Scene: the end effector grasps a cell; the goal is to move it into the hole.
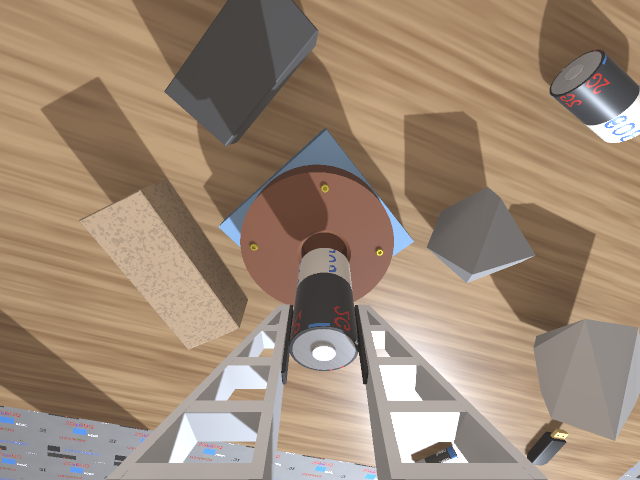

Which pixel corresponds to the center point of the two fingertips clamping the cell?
(323, 310)
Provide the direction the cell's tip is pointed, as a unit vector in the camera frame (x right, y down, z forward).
[0.02, -0.53, 0.85]
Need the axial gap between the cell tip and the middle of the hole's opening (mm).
14.9 mm
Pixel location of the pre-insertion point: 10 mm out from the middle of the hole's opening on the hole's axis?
(324, 263)
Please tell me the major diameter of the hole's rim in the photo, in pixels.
47 px
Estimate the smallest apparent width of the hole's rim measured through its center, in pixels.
41 px
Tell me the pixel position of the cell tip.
(324, 268)
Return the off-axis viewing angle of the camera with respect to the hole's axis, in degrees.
28 degrees
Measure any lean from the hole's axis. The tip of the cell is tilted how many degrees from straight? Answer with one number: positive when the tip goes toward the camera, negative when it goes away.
+7°
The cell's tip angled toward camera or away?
toward
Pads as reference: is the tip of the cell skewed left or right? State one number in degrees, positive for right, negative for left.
+1
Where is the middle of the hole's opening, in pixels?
(324, 255)
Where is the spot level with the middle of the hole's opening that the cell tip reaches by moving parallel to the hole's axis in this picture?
(324, 254)
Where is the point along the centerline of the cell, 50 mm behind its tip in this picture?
(323, 350)
